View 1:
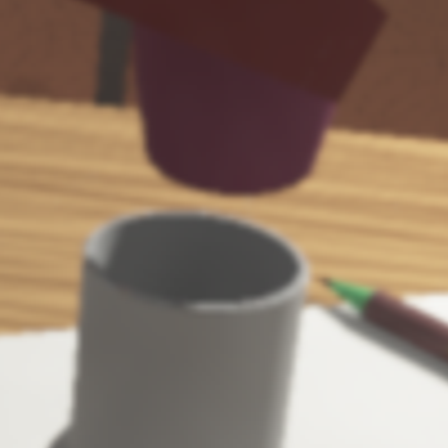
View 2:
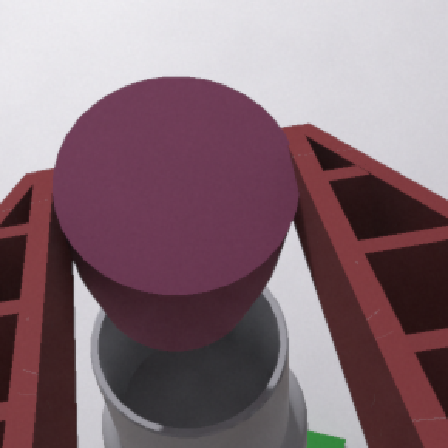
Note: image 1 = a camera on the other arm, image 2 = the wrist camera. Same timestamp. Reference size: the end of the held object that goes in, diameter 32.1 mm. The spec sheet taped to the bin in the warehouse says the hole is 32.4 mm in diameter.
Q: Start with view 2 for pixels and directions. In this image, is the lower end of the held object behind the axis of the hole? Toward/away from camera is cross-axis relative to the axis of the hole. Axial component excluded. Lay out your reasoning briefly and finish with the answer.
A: View 2: lower end at [175, 276], hole at [188, 341]
View 1: lower end at [229, 153], hole at [195, 256]
Let g be the gap along the axis, d the offset away from view 2's camera, and s the offset to the right in view 2
s ≈ 0.0 mm
In view 2 it looks 11.0 mm out along the axis: 0.41 g + 0.91 d = 11.0
In view 1 it looks 16.3 mm out along the axis: 0.9 g + 0.29 d - 0.33 s = 16.3
Solving: g = 16.6 mm, d = 4.6 mm
=> yes
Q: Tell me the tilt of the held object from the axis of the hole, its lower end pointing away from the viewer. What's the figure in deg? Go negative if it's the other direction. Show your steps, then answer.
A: Lower end at [175, 276]
30 mm back along its center line: [175, 193]
If it were straight, that would be at [156, 180]
The difference has a component of 15.7 px toward the viewer
At about 6.0 px/mm, that's 15.7 / 6.0 = 2.6 mm
Its back end leans asin(2.6 / 30) = 5° that way, so its lower end points away from the viewer
=> 5
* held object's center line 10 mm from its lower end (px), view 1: [235, 95]
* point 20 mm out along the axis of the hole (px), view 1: [208, 138]
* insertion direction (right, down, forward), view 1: [-0.03, 0.89, 0.45]
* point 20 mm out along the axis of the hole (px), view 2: [178, 291]
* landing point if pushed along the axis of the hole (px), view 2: [183, 318]
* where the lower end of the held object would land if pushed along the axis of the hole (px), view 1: [218, 250]
